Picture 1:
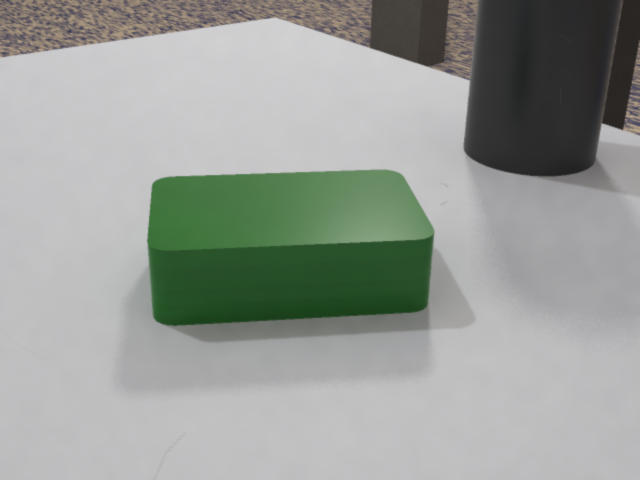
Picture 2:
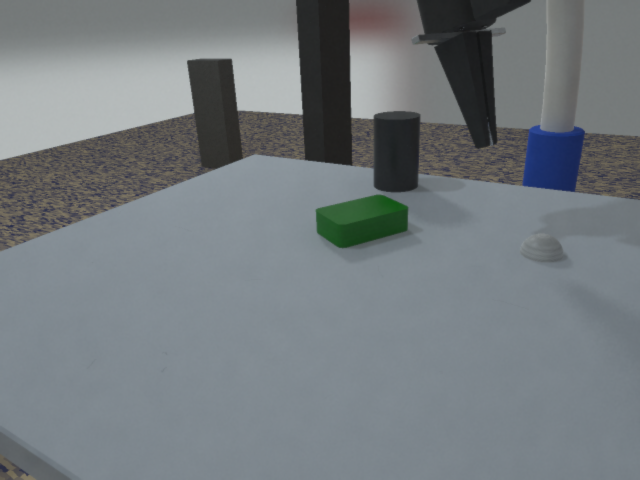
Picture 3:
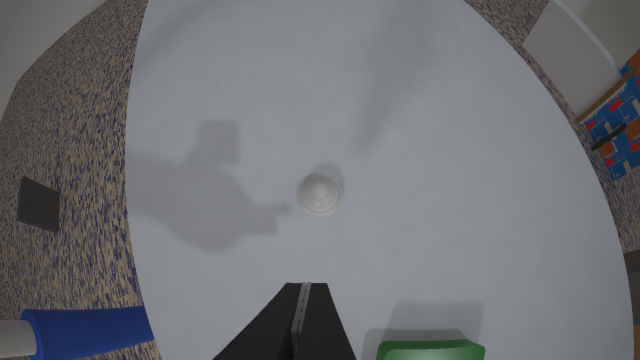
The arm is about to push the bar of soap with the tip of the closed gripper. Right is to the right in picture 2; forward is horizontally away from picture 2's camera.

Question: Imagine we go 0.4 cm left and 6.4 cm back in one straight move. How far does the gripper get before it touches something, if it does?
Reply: All the way
